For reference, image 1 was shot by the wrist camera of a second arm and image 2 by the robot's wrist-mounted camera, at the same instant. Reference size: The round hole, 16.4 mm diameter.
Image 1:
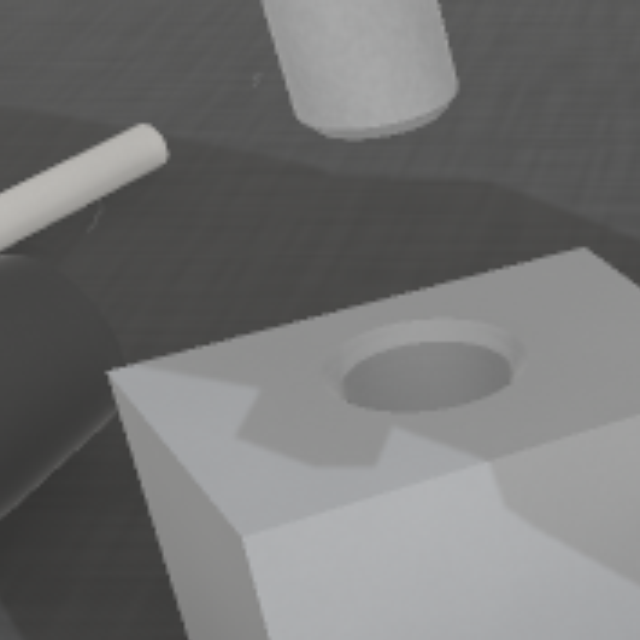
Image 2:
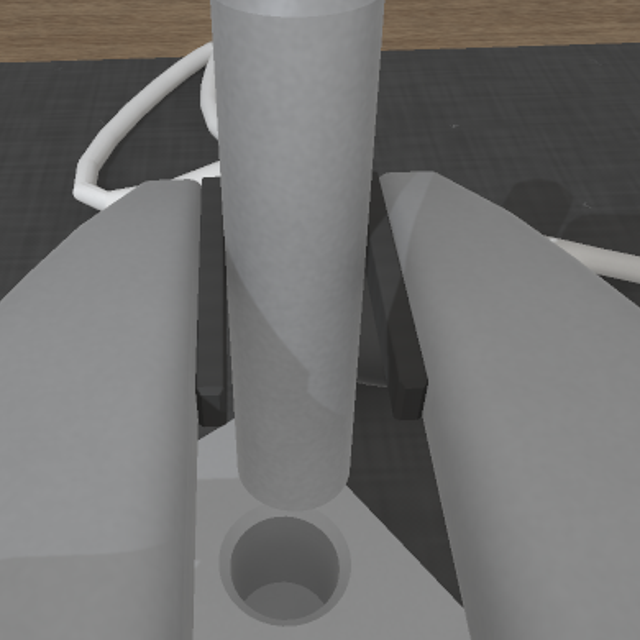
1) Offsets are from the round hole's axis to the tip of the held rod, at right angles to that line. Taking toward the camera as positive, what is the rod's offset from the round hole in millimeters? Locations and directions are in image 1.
-1 mm
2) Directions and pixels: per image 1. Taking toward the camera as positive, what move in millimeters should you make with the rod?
1 mm
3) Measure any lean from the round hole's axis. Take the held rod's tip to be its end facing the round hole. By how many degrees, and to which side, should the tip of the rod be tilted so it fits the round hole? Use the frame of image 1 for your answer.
4.7° to the left
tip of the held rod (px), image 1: [381, 114]
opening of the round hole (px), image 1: [424, 363]
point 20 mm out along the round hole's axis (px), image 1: [386, 156]
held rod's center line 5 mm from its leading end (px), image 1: [365, 56]
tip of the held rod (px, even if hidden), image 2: [293, 470]
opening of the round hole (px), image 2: [284, 560]
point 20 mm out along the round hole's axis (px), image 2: [285, 485]
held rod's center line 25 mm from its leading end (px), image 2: [294, 325]
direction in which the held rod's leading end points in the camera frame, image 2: [0.03, 0.79, 0.61]
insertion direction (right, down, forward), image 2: [0.02, 0.74, 0.68]
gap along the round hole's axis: 23 mm
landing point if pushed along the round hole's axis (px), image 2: [291, 560]
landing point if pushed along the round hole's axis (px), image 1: [426, 359]
